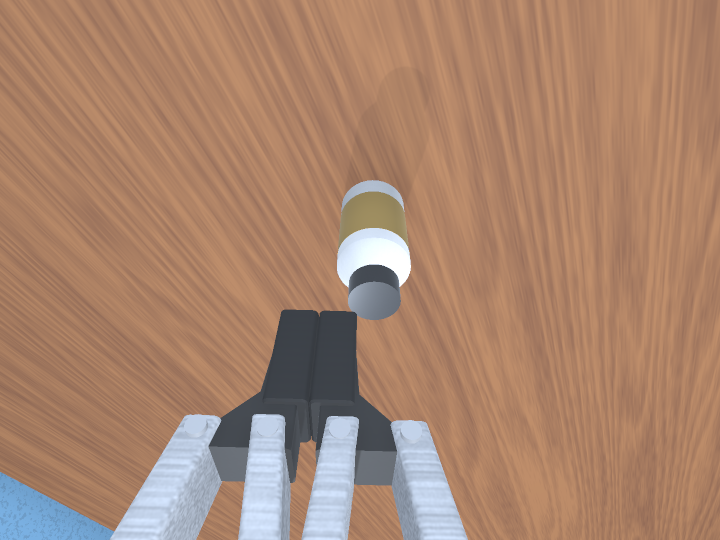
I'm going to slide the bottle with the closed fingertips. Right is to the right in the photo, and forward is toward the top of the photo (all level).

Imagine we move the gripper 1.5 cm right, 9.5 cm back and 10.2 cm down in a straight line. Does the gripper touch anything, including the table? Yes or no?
Yes
